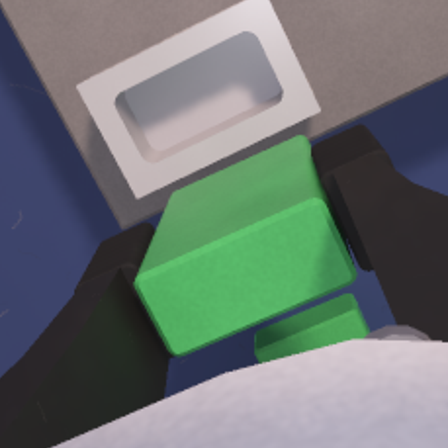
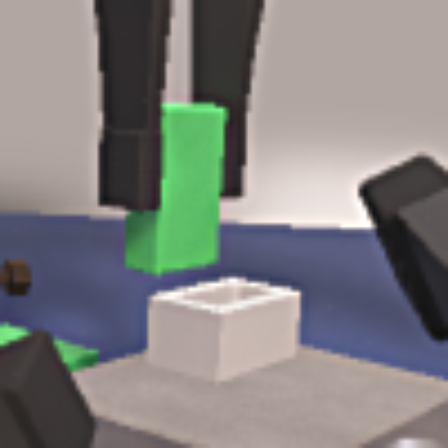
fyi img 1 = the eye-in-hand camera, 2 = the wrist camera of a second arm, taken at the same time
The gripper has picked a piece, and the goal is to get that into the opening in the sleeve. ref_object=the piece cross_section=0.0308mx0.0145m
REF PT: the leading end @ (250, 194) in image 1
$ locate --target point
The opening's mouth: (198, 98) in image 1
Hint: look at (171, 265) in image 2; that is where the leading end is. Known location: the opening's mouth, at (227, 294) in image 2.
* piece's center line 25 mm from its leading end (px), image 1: (248, 230)
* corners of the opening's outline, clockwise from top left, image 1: (109, 97), (252, 26), (287, 99), (147, 167)
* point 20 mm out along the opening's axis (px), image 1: (190, 113)
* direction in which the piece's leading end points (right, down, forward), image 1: [0.02, -0.25, 0.97]
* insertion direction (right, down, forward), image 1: [0.02, -0.25, 0.97]
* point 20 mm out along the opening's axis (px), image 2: (231, 230)
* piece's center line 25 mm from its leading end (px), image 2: (175, 188)
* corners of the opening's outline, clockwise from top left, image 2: (173, 296), (236, 282), (278, 291), (217, 306)
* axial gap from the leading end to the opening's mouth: 6 mm
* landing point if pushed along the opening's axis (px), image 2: (170, 282)
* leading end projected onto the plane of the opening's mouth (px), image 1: (250, 187)
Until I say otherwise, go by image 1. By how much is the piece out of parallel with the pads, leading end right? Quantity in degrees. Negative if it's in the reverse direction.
1
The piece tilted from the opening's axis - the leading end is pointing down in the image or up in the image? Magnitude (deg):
0°
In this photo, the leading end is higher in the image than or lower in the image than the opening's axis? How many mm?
lower, 19 mm
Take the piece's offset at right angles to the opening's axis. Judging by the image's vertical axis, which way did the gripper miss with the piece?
Down
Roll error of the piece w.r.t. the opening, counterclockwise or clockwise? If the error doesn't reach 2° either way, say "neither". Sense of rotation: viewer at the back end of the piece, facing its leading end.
neither
